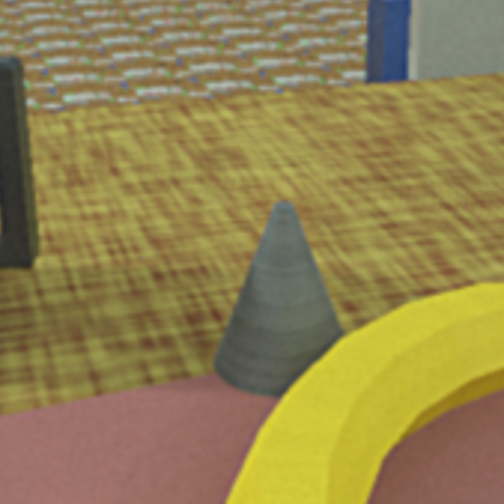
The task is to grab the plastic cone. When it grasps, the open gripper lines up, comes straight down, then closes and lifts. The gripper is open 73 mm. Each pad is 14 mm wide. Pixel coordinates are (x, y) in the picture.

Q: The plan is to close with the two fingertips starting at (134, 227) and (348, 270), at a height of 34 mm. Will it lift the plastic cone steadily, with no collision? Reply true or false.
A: true
